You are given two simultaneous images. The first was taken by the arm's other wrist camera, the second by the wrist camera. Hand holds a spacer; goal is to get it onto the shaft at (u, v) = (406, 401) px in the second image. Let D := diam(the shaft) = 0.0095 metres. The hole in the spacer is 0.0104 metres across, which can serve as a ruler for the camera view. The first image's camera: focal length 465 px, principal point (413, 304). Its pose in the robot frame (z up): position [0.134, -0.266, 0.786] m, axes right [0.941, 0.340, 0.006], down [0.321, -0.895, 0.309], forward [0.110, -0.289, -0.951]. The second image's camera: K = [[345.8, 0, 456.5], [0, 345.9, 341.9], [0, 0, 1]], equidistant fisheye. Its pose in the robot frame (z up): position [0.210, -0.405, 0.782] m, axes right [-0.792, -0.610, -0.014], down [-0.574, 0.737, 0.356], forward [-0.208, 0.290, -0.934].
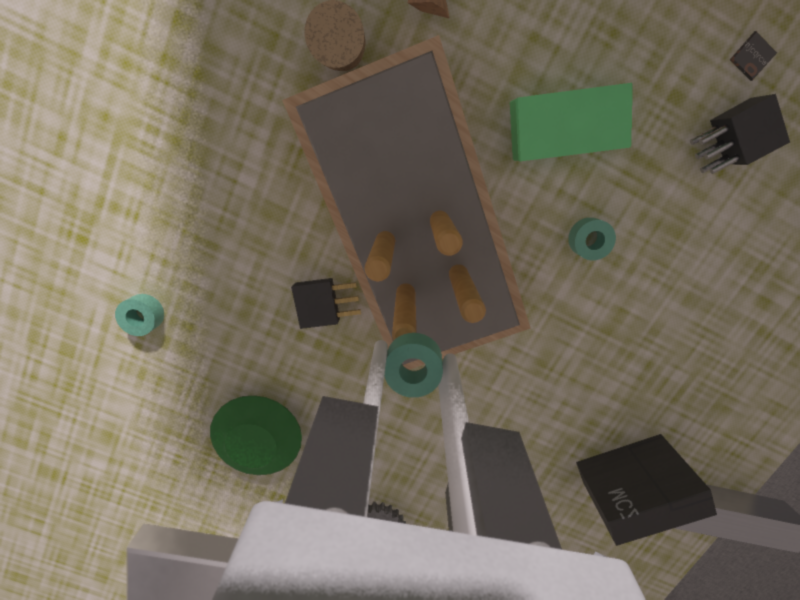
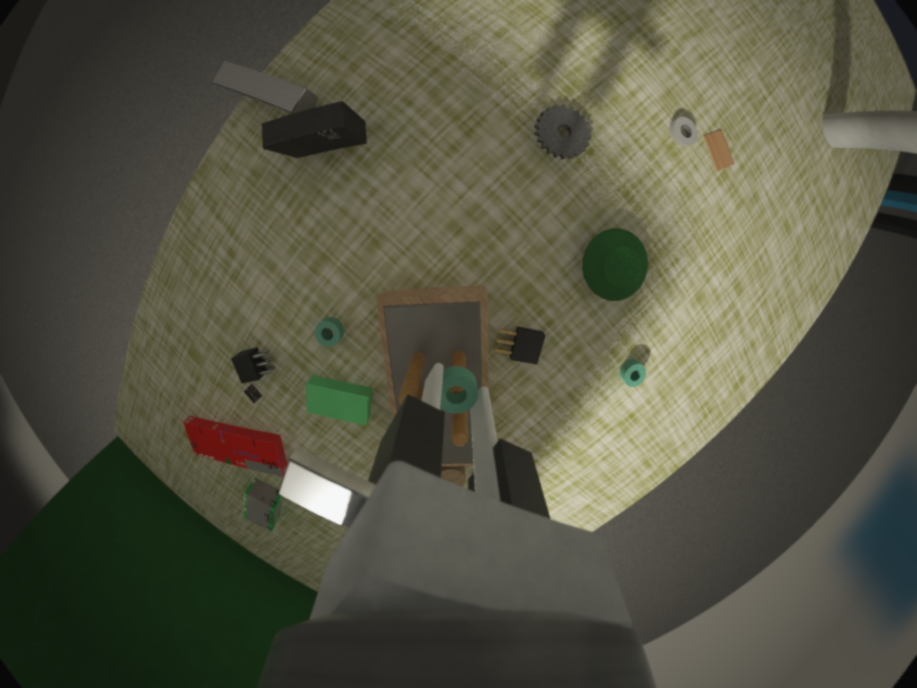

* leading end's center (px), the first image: (414, 358)
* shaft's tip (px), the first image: (473, 312)
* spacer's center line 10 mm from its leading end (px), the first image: (413, 369)
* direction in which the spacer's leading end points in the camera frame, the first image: [0.03, -0.31, 0.95]
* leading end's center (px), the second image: (456, 384)
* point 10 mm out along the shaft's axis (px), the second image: (403, 411)
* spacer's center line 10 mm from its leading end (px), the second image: (456, 394)
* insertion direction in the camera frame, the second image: [0.01, -0.36, 0.93]
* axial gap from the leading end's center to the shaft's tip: 0.5 mm
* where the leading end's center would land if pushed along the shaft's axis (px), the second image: (456, 384)
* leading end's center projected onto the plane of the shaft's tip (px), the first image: (414, 357)
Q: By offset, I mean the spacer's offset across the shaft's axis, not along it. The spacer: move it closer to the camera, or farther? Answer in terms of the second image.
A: Farther
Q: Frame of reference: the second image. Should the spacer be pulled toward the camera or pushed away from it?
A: pushed
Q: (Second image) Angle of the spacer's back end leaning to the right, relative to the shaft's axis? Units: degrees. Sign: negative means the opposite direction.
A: 2
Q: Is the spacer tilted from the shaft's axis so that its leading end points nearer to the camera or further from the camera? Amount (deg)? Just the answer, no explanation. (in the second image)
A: 0 deg
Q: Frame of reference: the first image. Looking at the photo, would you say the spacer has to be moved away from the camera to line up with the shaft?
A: No
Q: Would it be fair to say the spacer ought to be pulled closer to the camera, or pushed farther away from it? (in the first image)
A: pulled
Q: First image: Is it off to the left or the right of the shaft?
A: left
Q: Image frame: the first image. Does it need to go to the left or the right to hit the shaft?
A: right
